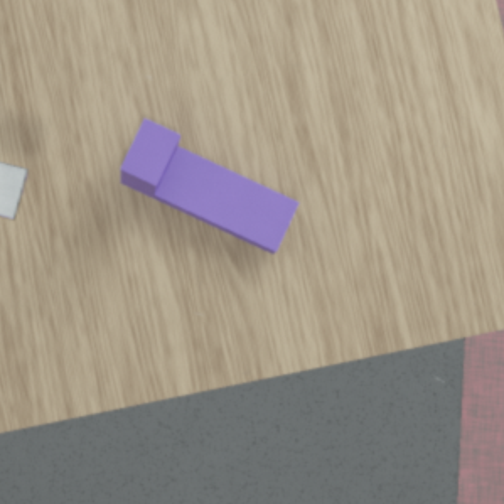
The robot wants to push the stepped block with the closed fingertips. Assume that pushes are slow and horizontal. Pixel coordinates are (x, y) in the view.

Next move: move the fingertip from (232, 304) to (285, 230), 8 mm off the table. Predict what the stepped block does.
It slides, and turns counterclockwise by about 20° (seen from above).

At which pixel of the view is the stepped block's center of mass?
(189, 181)
